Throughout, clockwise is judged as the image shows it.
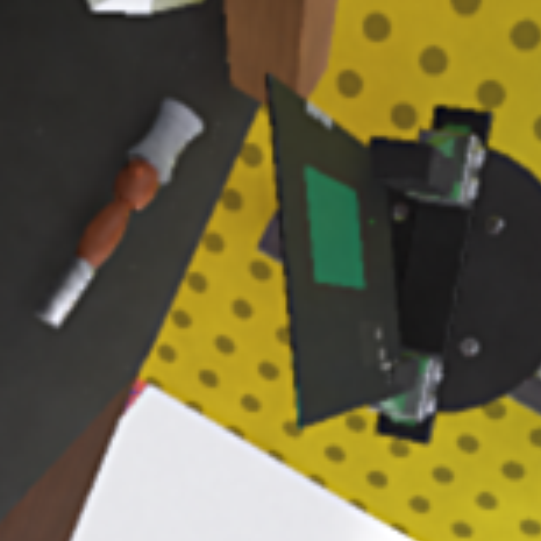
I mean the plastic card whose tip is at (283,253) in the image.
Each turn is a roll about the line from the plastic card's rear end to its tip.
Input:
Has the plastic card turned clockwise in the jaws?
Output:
no
